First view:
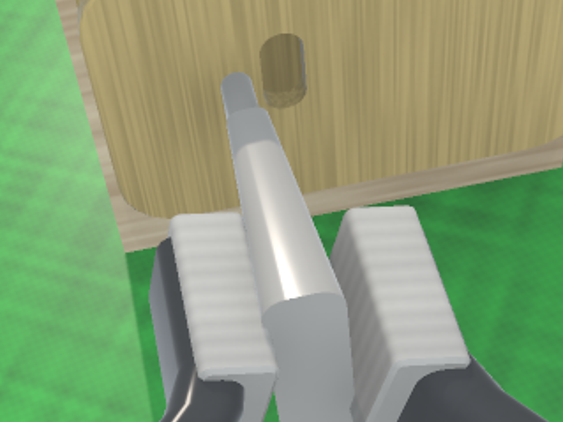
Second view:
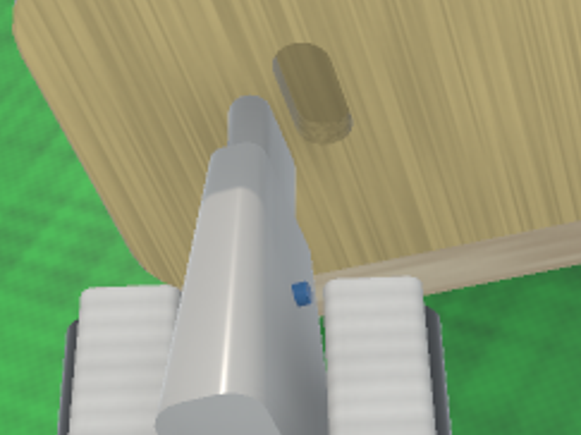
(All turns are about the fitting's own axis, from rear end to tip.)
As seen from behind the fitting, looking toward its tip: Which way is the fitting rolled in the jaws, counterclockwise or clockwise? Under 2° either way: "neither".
Counterclockwise
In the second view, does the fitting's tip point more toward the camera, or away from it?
Away
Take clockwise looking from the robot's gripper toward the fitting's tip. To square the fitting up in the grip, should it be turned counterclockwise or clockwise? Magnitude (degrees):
15.8° clockwise
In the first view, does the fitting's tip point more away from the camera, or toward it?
Away
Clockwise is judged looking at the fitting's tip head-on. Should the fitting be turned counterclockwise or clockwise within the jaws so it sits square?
Counterclockwise
